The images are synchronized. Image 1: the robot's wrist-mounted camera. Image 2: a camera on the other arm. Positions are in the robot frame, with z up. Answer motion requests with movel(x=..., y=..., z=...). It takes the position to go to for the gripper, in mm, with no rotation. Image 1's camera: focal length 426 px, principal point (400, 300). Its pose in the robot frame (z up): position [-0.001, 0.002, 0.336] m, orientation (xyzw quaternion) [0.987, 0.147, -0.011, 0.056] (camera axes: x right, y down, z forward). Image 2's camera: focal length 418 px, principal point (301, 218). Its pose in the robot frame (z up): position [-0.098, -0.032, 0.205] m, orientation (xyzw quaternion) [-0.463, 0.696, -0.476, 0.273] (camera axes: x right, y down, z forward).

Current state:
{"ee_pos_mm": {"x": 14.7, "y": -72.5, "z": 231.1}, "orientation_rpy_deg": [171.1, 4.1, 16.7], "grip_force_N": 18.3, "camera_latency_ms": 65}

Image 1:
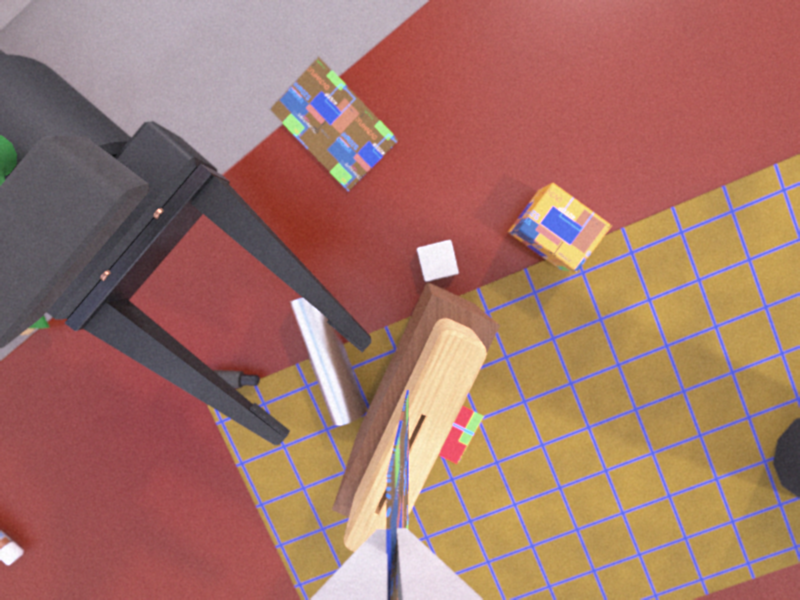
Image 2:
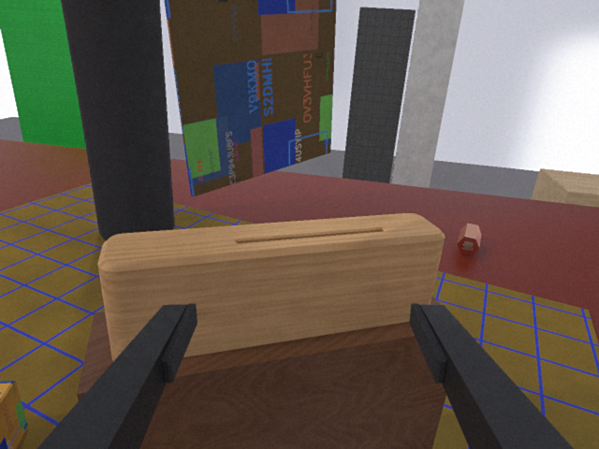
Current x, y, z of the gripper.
{"x": 14.7, "y": -72.5, "z": 231.1}
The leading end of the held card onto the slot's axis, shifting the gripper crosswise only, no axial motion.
movel(x=15.8, y=-91.0, z=231.1)
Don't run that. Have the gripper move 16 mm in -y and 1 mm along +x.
movel(x=15.7, y=-88.5, z=231.1)
